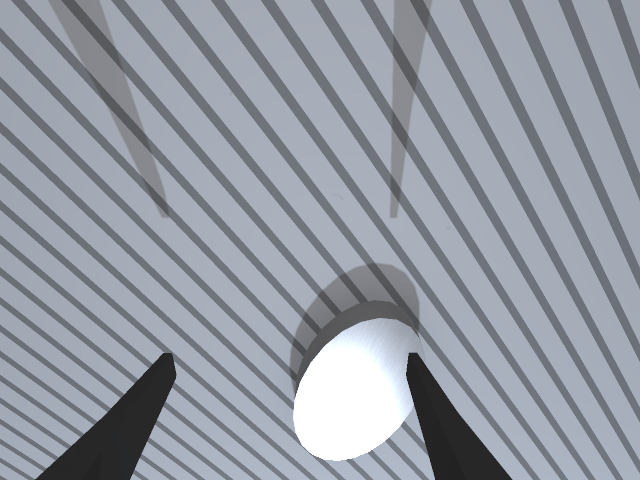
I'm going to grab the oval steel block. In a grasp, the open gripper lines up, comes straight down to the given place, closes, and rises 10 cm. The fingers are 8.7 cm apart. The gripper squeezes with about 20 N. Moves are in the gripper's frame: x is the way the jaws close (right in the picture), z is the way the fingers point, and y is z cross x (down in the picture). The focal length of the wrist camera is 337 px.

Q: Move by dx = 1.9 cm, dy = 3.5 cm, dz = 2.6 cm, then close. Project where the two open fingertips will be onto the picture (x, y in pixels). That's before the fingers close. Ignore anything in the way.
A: (246, 383) and (426, 383)

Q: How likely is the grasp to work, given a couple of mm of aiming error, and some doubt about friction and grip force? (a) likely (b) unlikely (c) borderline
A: a

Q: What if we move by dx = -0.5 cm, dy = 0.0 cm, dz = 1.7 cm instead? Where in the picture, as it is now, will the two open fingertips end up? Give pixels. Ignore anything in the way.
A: (179, 335) and (386, 334)
